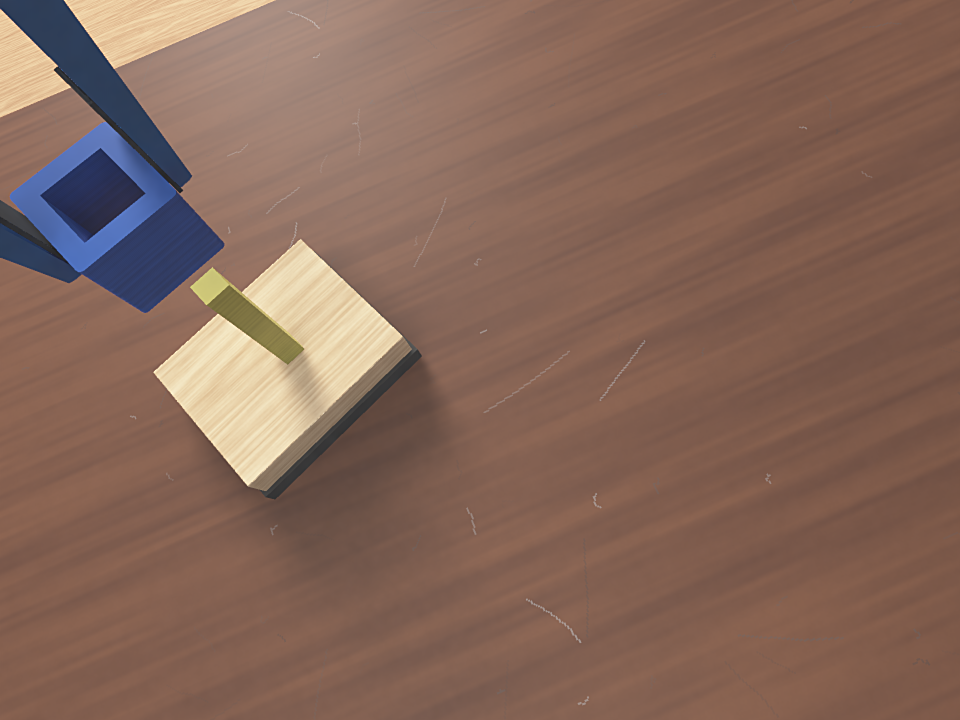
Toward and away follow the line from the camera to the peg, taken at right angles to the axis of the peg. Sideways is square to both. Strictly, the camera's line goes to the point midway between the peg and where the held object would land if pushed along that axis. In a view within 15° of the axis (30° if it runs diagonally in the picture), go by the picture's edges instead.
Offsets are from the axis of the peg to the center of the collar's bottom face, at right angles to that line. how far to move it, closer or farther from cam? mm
farther, 1 mm

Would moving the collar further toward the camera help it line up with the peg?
No

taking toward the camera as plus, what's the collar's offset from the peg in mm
+1 mm

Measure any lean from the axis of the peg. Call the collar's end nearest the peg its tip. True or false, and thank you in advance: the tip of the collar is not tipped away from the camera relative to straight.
False

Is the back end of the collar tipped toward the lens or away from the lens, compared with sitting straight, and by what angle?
Toward the lens, 7°

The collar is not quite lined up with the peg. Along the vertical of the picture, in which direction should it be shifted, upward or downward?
Upward

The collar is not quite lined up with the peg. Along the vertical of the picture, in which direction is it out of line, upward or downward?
Downward

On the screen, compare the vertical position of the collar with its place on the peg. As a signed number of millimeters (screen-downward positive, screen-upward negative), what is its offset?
+1 mm
